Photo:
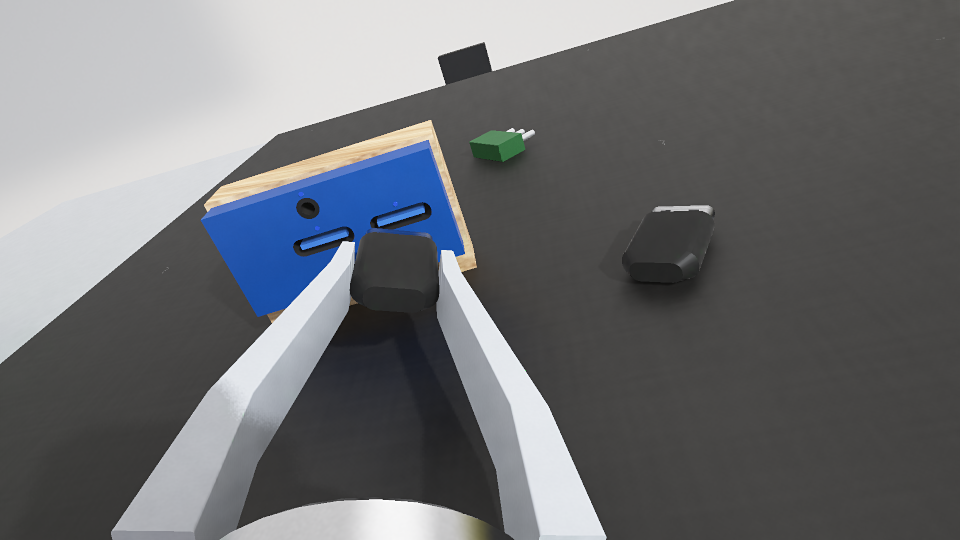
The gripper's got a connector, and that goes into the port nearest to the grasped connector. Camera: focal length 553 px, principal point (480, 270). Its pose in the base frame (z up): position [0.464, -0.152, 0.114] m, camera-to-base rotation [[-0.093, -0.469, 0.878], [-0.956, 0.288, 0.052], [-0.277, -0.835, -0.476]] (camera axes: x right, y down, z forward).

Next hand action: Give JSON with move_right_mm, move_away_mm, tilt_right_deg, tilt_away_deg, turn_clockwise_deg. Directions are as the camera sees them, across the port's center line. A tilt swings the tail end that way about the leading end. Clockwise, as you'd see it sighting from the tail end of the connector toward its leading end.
{"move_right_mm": 0.0, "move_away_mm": 0.0, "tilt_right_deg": 0, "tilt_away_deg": 0, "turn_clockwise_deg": -24}
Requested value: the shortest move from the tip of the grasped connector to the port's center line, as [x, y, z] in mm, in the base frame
[0.0, 0.0, 0.0]
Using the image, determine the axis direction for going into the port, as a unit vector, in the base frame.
[1.00, 0.00, 0.00]
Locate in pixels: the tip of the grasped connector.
(399, 238)
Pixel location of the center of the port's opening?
(400, 217)
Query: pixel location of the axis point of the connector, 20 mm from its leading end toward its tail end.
(397, 260)
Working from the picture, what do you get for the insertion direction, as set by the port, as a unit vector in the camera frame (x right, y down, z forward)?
[-0.09, -0.47, 0.88]
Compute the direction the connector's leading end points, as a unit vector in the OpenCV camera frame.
[-0.09, -0.47, 0.88]
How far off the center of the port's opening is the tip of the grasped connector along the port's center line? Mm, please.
22 mm
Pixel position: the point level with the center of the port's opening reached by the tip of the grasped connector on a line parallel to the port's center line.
(401, 217)
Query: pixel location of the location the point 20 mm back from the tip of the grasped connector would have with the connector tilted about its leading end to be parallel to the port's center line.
(397, 260)
